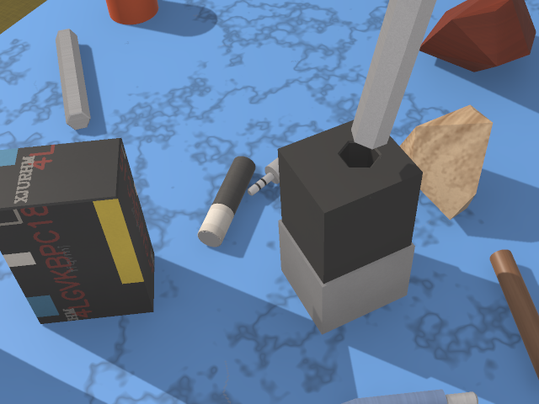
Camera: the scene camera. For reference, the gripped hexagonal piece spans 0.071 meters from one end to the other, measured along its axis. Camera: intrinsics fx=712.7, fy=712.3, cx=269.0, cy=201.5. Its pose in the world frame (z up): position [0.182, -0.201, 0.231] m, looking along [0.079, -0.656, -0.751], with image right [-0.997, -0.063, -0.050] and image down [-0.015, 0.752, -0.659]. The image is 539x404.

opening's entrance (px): (359, 153)
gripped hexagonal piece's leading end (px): (368, 138)
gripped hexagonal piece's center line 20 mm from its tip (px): (385, 84)
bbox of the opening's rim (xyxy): [340, 141, 378, 166]
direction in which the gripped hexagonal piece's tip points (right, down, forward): [-0.15, 0.71, 0.69]
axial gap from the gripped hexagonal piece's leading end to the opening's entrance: 10.8 mm
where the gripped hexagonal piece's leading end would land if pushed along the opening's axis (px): (366, 162)
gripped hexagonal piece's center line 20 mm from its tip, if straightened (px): (372, 87)
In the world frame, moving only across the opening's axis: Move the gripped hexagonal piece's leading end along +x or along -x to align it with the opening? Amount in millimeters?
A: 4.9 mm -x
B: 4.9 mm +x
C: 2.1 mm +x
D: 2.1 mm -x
C
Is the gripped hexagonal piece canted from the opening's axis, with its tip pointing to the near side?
yes
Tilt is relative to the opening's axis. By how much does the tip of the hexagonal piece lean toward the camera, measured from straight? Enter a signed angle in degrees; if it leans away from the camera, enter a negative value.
6°
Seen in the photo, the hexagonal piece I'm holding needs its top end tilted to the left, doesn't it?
Yes
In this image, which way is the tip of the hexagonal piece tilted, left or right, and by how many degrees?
Left, 11 degrees
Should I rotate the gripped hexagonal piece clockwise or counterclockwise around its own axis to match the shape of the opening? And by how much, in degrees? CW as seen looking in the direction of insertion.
21° counterclockwise
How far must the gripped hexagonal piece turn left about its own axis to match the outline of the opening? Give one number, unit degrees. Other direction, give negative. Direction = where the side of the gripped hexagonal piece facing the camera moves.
-21
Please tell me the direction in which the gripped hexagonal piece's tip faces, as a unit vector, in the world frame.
[0.20, 0.09, -0.98]
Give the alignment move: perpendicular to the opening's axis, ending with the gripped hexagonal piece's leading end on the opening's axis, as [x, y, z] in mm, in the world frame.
[2.1, -4.0, 0.0]
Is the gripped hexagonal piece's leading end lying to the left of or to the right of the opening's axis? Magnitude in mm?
2.4 mm right
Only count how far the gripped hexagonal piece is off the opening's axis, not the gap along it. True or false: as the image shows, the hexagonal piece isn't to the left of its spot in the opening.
True
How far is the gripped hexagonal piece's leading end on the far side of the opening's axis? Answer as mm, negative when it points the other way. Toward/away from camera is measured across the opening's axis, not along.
-3.9
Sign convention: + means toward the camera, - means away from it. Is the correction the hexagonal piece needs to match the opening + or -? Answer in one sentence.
The correction is -.
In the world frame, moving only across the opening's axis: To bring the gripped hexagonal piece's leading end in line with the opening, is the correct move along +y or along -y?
-y
